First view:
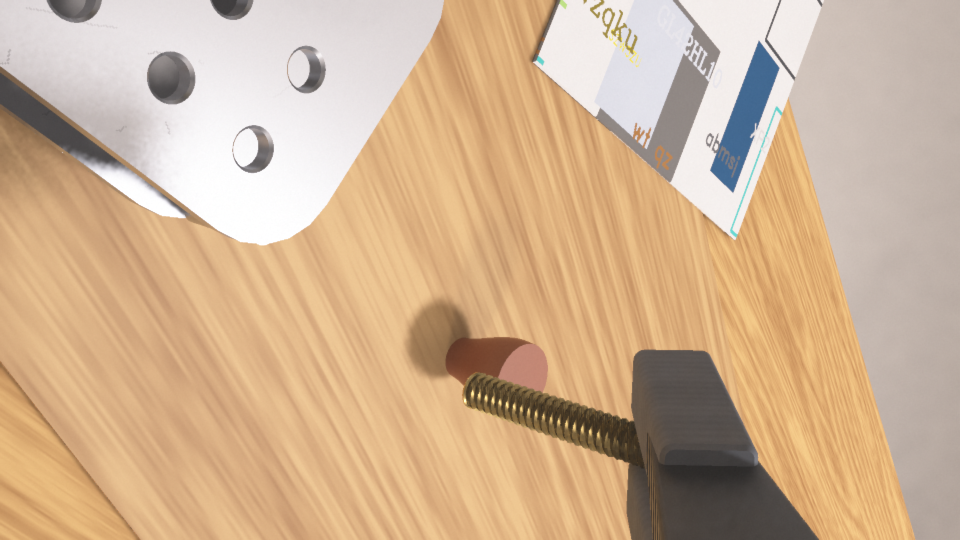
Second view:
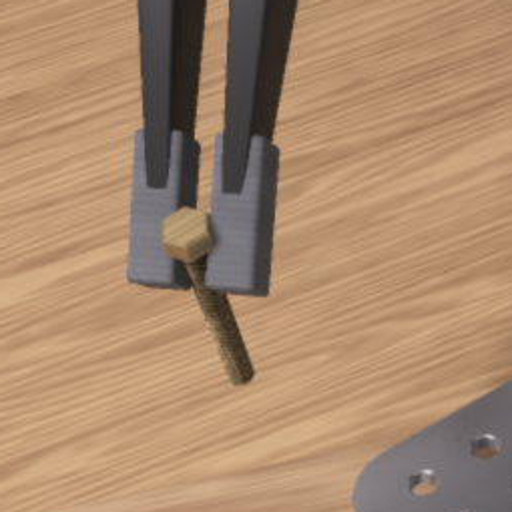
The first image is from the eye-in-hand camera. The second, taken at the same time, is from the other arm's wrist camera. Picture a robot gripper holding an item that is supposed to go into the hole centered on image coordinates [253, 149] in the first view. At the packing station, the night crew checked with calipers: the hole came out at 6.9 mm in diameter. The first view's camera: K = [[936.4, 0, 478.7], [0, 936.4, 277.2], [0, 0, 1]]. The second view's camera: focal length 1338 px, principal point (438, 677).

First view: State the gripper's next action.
Swing the item's rear end 2 deg toward the bottom of the picture and 6 deg nearer to the camera, pivoting on its leading end. Shift the item 26 mm toward the top of the picture and 24 mm nearer to the camera. Then guide it straight in.
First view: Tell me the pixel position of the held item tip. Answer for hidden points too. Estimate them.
(472, 389)
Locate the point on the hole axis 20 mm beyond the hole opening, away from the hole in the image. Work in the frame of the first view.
(324, 163)
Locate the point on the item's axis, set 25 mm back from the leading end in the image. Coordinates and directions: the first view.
(611, 435)
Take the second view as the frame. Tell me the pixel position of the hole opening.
(423, 482)
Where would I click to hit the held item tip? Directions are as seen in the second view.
(242, 376)
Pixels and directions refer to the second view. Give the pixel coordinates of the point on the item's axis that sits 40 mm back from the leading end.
(190, 241)
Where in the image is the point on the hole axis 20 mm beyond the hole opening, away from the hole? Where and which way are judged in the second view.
(415, 424)
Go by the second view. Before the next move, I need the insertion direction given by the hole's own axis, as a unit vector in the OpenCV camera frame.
[0.08, 0.54, 0.84]
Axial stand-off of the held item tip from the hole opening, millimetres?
41 mm
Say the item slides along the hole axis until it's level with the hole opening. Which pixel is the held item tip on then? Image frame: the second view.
(277, 499)
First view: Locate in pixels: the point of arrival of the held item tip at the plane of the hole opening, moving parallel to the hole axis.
(316, 326)
